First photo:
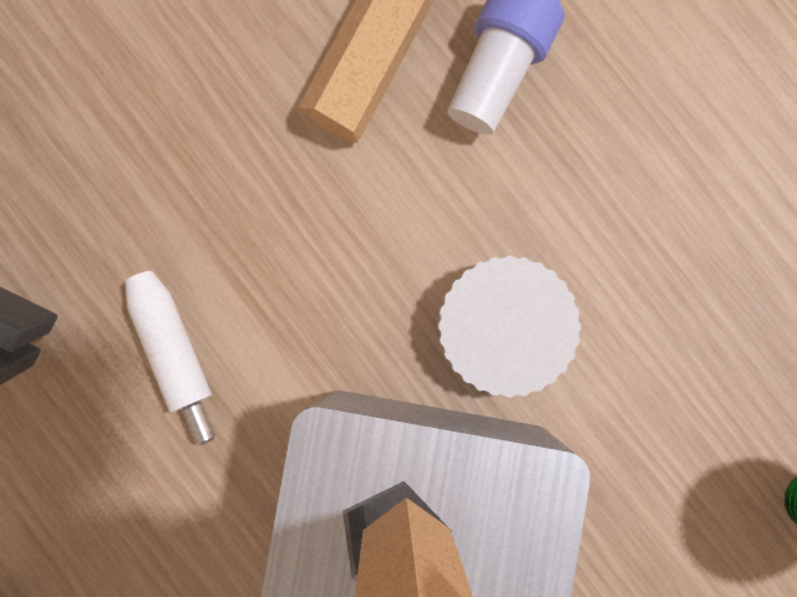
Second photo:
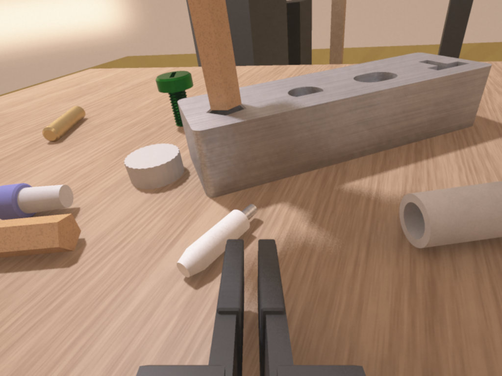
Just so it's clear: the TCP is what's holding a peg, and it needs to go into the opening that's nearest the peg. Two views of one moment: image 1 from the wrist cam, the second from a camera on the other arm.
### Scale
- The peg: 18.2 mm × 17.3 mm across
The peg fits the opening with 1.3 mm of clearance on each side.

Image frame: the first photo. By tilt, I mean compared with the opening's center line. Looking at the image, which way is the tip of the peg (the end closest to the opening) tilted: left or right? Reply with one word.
left

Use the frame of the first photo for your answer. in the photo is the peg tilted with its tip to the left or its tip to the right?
left

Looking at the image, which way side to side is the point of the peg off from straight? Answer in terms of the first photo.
Left

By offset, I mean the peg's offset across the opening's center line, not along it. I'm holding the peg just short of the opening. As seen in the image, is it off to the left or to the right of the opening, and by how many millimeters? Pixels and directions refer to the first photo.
To the right, 2.8 mm

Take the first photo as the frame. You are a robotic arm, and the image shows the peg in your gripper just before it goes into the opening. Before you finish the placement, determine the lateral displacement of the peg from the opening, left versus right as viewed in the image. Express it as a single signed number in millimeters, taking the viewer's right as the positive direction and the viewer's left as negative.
+2.8 mm

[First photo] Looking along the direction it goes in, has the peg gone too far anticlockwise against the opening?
Yes
